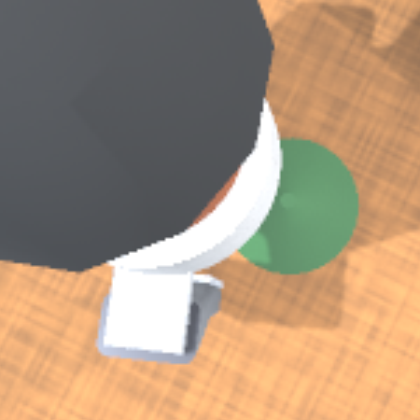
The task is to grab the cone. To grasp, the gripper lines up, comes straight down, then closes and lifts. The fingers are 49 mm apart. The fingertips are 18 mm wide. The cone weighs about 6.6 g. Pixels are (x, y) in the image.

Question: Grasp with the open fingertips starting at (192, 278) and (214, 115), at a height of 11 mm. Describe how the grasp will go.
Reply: The fingers miss it, and close on air.
